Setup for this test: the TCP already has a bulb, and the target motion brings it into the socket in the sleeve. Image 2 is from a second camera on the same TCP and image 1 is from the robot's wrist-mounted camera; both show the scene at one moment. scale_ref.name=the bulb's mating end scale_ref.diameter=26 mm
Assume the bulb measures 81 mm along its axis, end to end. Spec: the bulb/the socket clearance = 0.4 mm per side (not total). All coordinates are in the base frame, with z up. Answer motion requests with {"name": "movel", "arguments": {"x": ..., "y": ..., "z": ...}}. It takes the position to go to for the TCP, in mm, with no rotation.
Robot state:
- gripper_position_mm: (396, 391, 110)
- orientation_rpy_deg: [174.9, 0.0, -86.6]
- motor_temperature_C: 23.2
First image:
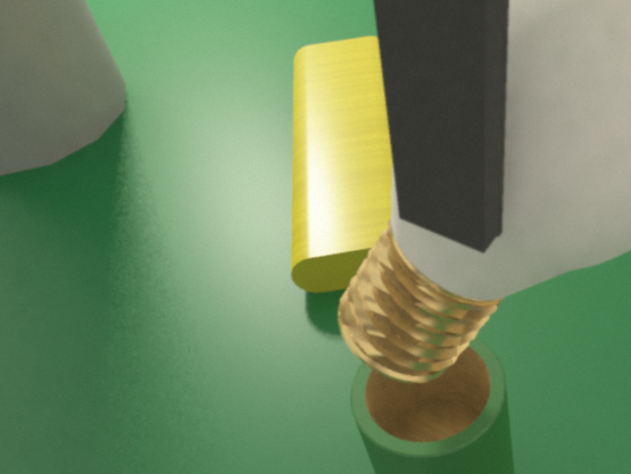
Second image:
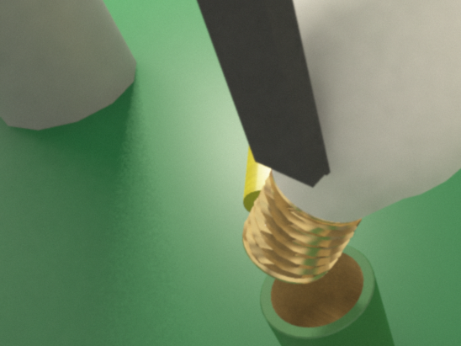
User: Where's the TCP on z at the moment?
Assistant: 110

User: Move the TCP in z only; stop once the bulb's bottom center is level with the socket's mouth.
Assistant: {"name": "movel", "arguments": {"x": 396, "y": 391, "z": 95}}

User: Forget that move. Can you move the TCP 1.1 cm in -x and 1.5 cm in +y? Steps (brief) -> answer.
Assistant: Now at (396, 391, 110)
Move by (-11, 15, 0)
x: 396 - 11 = 385
y: 391 + 15 = 406
z: 110 + 0 = 110
So: {"name": "movel", "arguments": {"x": 385, "y": 406, "z": 110}}
